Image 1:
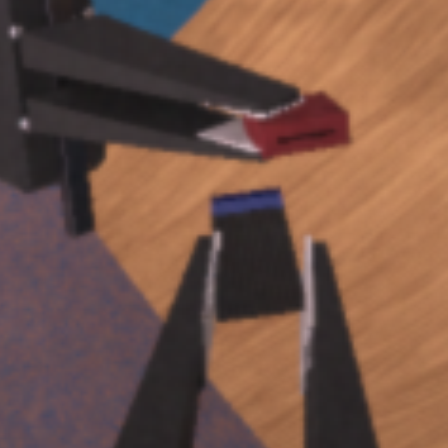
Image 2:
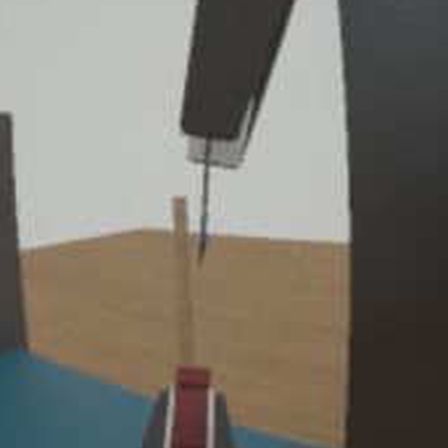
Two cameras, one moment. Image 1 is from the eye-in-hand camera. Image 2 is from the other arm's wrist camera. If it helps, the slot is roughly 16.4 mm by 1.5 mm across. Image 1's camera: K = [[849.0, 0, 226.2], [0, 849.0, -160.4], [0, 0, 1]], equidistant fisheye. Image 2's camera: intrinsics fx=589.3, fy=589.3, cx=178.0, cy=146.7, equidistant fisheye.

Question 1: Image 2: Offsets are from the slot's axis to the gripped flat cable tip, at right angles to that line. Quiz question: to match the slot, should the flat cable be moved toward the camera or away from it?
Away from it
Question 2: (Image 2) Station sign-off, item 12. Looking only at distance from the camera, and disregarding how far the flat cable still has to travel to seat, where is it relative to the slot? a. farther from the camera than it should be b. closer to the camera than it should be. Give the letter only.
b
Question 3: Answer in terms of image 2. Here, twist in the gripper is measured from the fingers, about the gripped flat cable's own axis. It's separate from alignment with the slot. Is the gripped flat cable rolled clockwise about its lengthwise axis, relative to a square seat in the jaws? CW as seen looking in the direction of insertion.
No
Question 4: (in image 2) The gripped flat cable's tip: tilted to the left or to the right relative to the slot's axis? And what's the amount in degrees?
0°
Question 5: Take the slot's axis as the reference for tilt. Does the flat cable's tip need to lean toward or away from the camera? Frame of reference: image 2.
It needs to lean toward the camera.
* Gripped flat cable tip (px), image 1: (245, 193)
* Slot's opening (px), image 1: (307, 136)
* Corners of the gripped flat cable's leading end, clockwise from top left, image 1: (210, 196), (279, 186), (280, 190), (210, 200)
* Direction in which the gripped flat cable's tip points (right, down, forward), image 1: [-0.04, -0.01, 1.00]
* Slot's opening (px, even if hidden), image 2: (192, 381)
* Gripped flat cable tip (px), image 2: (201, 255)
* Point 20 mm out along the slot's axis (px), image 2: (196, 320)
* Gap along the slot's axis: 28.7 mm
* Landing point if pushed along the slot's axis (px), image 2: (196, 350)
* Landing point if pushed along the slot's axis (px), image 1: (218, 151)
